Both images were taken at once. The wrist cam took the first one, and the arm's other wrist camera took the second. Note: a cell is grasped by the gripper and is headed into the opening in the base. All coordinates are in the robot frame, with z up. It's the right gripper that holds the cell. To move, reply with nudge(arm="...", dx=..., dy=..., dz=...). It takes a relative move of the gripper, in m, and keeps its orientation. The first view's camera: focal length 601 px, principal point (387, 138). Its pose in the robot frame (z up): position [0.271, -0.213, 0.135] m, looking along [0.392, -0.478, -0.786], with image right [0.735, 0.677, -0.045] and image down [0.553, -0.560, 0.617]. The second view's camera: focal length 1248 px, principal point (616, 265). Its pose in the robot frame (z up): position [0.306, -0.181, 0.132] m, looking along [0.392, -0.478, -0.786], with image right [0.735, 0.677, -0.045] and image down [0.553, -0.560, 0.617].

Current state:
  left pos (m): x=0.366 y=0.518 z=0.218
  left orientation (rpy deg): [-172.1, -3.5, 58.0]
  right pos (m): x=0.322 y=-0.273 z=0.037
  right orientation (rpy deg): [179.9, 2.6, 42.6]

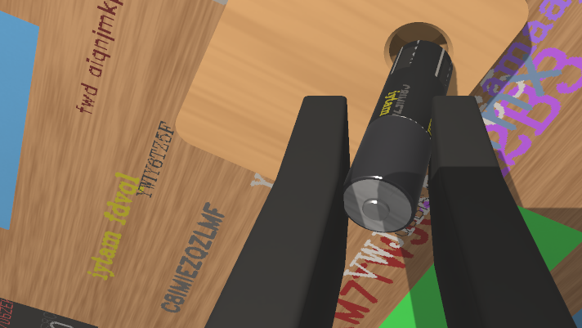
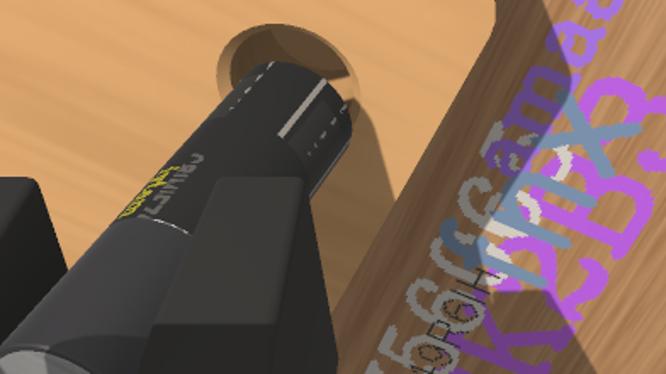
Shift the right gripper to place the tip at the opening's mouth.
nudge(arm="right", dx=-0.002, dy=0.000, dz=-0.003)

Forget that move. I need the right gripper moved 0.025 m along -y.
nudge(arm="right", dx=0.000, dy=-0.025, dz=0.000)
